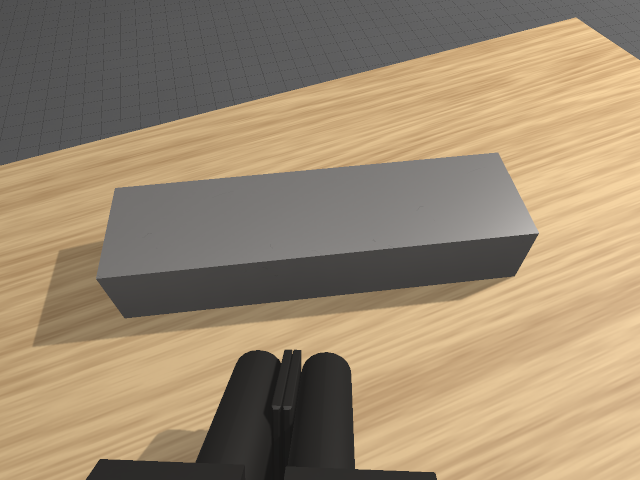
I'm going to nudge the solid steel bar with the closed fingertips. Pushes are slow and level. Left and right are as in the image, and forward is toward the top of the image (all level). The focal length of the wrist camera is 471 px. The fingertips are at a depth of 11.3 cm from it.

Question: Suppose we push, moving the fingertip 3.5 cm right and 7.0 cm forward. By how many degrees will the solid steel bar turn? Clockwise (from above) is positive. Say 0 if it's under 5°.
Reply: -26

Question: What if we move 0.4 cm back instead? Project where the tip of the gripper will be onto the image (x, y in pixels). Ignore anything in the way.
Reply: (292, 407)

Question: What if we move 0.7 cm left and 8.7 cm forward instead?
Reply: (280, 148)

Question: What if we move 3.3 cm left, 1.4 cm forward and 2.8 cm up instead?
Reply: (132, 284)
